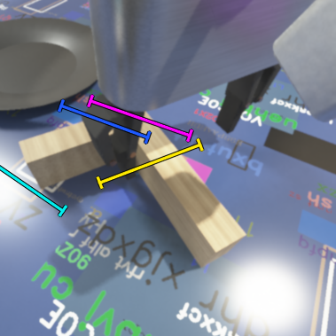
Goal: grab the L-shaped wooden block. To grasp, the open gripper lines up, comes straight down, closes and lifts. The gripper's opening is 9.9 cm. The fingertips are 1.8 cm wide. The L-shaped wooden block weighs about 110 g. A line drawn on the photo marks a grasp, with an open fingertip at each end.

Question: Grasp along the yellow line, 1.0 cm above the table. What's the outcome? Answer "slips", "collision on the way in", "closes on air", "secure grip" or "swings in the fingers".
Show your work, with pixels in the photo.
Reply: Open fingertips: (99, 182) and (200, 144)
Way in: clear.
The fingers overlap it by 2.5 cm from their tips.
Width at the pads: 2.3 cm
Once gripped, the pads press on it head-on.
Weight: about 110 g
Center of mass: (132, 165), 1.9 cm horizontally from the middle of where it's gripped
The pads can hold that.
Answer: secure grip
